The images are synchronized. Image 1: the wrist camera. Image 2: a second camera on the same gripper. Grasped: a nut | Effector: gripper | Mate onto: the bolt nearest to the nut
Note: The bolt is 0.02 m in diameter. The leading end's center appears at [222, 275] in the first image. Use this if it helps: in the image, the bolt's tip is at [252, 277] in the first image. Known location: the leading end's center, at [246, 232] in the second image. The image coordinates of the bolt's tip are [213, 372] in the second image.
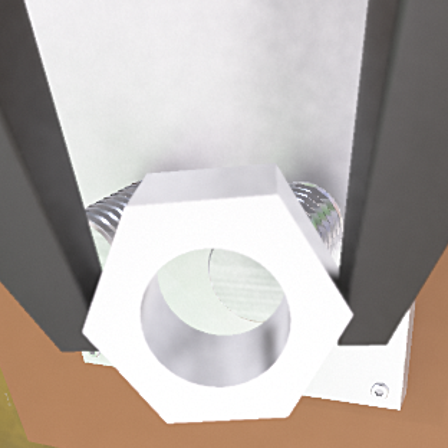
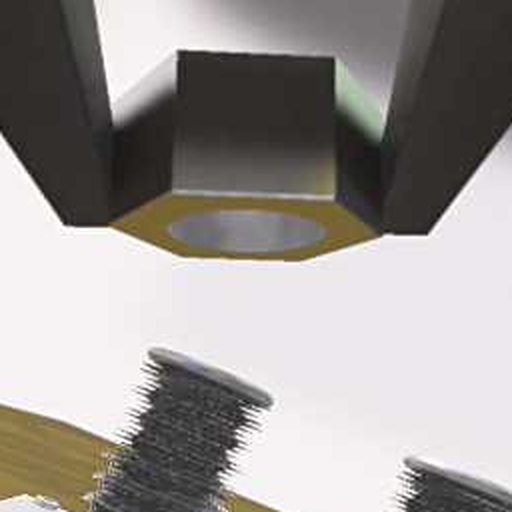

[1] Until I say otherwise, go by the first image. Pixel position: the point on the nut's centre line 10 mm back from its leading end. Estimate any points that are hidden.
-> [218, 302]
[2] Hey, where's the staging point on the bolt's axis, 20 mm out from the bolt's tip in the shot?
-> [207, 322]
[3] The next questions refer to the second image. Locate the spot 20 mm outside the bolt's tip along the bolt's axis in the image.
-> [266, 243]
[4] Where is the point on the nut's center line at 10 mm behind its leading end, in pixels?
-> [248, 160]
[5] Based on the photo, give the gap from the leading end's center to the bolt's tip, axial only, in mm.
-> 18.3
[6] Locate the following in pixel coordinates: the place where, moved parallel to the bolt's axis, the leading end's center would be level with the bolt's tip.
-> [193, 358]
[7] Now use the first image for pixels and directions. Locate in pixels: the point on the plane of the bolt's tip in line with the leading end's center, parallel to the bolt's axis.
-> [263, 237]
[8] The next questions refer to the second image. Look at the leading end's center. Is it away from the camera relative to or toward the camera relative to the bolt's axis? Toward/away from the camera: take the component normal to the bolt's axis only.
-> toward
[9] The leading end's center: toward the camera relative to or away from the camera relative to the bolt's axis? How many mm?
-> 7.5 mm toward
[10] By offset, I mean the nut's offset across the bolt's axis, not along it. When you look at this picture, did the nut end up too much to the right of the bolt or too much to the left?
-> left
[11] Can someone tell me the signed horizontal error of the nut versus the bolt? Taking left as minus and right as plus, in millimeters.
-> -3.2 mm
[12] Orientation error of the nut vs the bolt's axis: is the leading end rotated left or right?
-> right
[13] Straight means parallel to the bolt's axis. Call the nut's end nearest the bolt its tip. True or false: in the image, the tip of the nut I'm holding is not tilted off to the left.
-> True
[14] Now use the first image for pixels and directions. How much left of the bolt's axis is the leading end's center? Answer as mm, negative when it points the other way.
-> -2.2
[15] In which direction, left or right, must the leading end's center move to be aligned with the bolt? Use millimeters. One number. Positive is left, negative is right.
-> 2.2
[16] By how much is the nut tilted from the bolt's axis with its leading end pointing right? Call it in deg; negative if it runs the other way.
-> -21
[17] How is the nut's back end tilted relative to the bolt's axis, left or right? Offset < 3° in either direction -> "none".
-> right
